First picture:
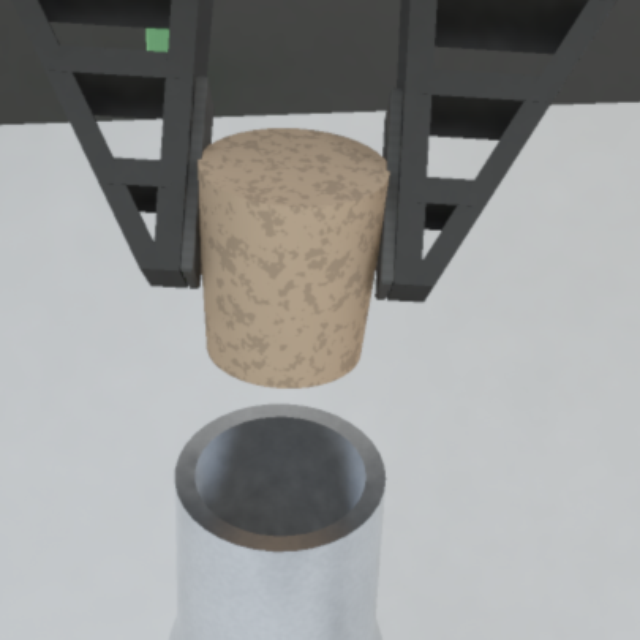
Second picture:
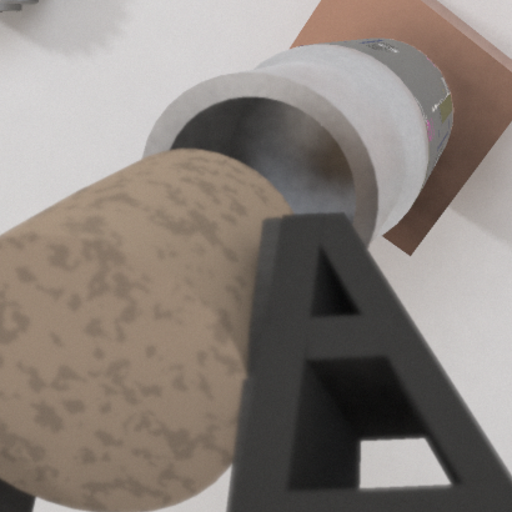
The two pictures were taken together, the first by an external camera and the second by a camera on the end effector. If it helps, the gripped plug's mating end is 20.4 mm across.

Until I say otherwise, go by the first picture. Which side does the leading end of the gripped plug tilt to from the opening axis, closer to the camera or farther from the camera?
Closer

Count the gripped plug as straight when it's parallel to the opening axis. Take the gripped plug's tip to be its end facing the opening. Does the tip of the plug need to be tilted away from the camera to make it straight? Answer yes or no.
yes

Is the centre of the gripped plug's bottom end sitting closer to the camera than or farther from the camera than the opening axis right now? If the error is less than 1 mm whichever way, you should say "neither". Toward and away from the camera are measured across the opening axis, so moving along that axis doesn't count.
Farther

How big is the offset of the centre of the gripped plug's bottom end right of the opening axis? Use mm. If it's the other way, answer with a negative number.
0

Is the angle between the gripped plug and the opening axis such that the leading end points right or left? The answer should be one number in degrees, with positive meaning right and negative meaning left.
-1.4
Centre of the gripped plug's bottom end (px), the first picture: [284, 347]
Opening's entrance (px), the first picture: [280, 473]
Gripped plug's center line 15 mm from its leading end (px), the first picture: [290, 234]
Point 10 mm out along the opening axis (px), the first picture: [282, 412]
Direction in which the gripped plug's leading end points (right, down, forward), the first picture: [-0.07, 0.91, 0.41]
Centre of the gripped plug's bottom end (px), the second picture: [204, 247]
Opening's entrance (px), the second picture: [260, 194]
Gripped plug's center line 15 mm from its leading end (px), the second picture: [138, 324]
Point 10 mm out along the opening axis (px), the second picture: [232, 212]
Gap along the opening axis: 19 mm
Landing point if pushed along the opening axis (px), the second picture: [262, 205]
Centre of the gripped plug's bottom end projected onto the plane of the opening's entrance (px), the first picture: [280, 466]
